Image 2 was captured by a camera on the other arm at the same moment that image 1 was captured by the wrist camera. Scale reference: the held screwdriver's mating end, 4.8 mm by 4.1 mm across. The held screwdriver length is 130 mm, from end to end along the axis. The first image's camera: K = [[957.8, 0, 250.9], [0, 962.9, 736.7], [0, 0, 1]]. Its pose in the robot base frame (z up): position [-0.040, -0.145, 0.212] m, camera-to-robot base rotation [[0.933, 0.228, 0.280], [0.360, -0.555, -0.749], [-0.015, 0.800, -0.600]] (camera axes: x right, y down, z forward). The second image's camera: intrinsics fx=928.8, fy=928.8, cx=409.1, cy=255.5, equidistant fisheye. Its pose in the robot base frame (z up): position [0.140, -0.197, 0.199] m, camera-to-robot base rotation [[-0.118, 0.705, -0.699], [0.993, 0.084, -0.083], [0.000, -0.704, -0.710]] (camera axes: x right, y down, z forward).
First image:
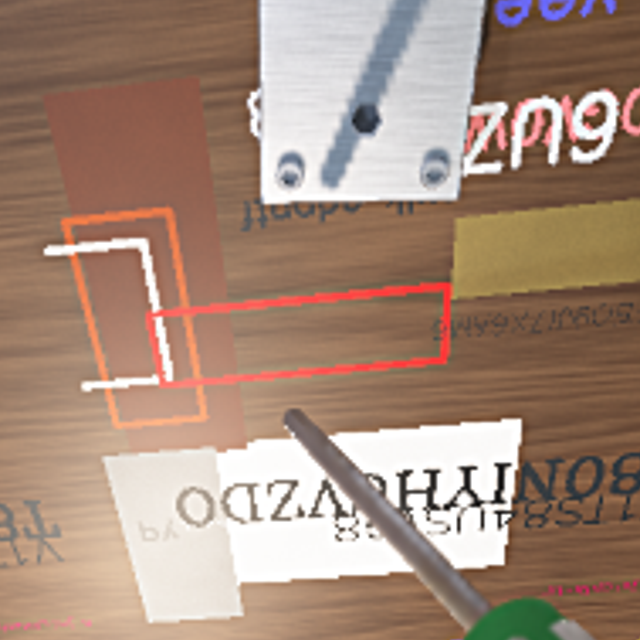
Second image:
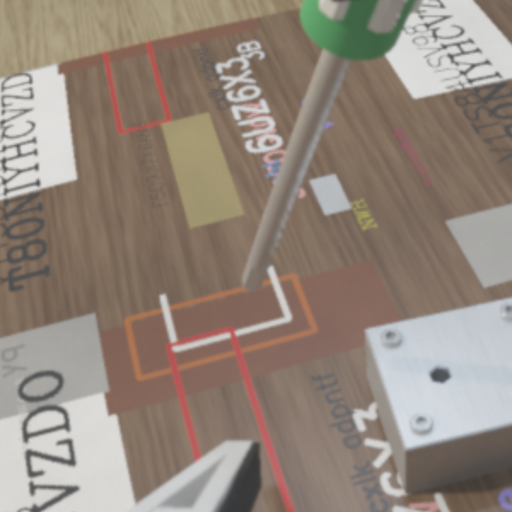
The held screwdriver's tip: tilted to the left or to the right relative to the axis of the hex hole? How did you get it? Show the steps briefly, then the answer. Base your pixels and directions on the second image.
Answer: Tip at (251, 282)
50 mm back along its center line: (299, 154)
If it were straight, that would be at (220, 97)
The difference has a component of 78.2 px to the right
At about 5.52 px/mm, that's 78.2 / 5.52 = 14.2 mm
Its tail end leans asin(14.2 / 50) = 16° that way, so its tip points to the left
=> left
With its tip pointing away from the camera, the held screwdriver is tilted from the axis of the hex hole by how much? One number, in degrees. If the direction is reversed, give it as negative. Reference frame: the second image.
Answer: 16
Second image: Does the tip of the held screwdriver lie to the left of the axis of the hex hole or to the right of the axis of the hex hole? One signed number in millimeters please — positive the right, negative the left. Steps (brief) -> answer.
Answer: Tip at (251, 282), hex hole at (440, 374)
Gap along the axis ≈ 30.5 mm
Pushed straight in, it lands at (267, 368)
Its miss has a component of 172.2 px to the left
Scale that way ≈ 4.12 px/mm
Offset = 172.2 / 4.12 = 41.8 mm
=> -41.8
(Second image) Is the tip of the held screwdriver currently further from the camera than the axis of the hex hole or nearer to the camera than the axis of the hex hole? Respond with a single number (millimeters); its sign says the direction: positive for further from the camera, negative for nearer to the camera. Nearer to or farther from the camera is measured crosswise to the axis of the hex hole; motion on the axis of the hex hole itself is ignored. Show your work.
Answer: The second image: tip at (251, 282), hex hole at (440, 374)
The first image: tip at (293, 418), hex hole at (366, 121)
Let g be the gap along the axis, d the offset away from the second image's camera, and s the offset to the right in the second image
s ≈ -41.8 mm
In the second image it looks 18.1 mm out along the axis: 0.61 g + 0.78 d + 0.12 s = 18.1
In the first image it looks -21.5 mm across the axis (right is positive): -0.92 d + 0.38 s = -21.5
Solving: g = 30.1 mm, d = 6.1 mm
=> 6.1
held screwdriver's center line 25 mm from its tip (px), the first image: (339, 468)
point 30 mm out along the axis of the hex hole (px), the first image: (377, 199)
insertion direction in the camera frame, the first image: [0.02, -0.80, 0.60]
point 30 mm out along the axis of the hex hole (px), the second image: (443, 290)
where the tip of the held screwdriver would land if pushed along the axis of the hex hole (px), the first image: (291, 332)
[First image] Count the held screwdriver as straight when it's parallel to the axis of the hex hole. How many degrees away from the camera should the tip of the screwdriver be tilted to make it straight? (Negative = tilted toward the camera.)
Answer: -12°
